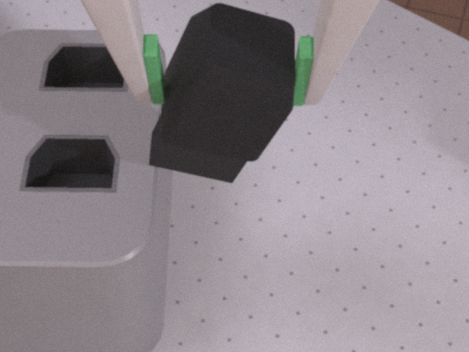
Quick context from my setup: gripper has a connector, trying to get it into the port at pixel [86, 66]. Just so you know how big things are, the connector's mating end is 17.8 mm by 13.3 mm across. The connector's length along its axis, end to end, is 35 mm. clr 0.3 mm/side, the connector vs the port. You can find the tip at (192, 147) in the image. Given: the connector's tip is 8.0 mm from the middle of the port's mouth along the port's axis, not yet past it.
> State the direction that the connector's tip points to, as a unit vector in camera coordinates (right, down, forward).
[-0.34, 0.48, 0.81]

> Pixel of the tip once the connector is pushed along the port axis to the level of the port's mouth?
(193, 172)

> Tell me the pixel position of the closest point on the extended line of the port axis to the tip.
(82, 41)

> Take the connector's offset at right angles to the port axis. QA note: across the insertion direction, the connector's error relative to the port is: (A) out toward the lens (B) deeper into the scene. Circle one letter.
A

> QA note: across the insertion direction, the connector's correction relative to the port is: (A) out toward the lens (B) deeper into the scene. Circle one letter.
B

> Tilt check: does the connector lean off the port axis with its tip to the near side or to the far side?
Far side

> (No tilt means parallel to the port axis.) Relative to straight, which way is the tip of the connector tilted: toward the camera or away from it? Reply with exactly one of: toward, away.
away

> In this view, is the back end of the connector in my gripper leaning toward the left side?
No

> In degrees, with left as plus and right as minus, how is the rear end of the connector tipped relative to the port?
-18°

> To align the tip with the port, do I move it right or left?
Left

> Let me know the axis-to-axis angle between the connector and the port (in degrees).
21°
